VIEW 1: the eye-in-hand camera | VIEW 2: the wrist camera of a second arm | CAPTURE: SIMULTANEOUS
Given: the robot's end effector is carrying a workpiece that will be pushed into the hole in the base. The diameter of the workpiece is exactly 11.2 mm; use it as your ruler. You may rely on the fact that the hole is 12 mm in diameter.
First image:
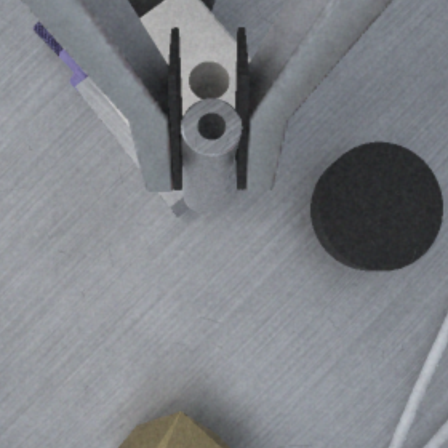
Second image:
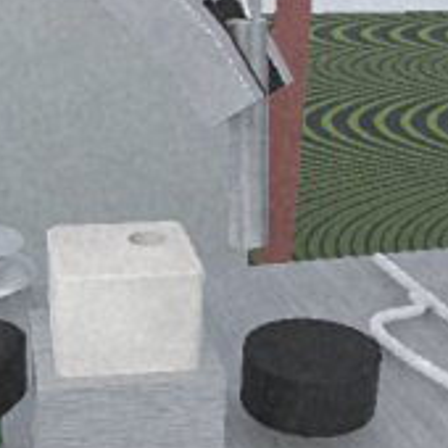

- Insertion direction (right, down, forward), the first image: [-0.02, 0.06, 1.00]
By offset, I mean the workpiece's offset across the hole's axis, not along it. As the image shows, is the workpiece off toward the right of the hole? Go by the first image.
No
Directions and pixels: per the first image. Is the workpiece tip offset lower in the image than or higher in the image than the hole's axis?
Lower
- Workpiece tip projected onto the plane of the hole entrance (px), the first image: x=203, y=195
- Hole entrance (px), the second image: x=147, y=238
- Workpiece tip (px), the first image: x=203, y=193
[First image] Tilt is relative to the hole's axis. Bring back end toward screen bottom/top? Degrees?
Toward screen bottom, 5°
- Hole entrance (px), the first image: x=209, y=80
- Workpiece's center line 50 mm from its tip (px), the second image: x=247, y=63
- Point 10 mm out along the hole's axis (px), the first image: x=209, y=70
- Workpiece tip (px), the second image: x=249, y=242
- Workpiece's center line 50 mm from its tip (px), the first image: x=209, y=143
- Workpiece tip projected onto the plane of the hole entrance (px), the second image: x=248, y=264
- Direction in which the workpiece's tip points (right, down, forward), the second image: [0.02, 0.94, 0.33]
